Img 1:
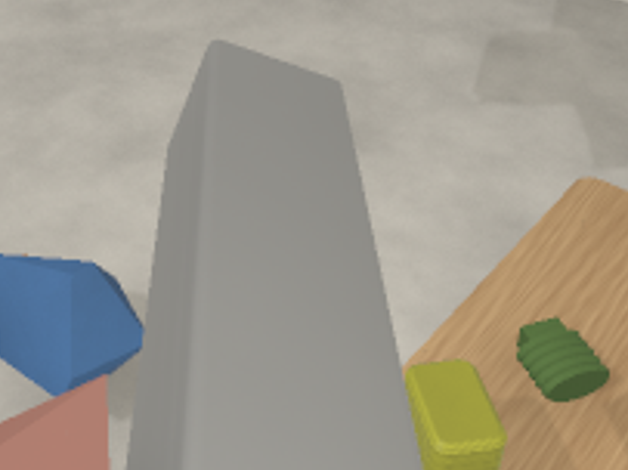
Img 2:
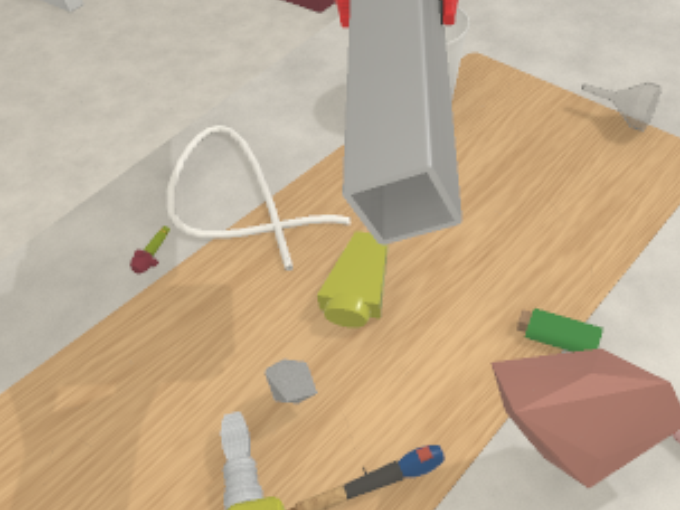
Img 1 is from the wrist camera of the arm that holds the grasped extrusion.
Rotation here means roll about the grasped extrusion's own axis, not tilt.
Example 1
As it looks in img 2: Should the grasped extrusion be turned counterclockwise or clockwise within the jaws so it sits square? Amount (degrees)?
Clockwise, 20.9 degrees
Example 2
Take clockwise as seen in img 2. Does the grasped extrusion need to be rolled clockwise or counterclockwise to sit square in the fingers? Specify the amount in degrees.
Clockwise, 20.9 degrees
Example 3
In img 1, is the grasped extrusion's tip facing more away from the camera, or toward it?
Away
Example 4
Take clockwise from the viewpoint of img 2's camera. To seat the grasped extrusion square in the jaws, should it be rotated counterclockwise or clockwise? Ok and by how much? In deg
Clockwise, 20.9 degrees
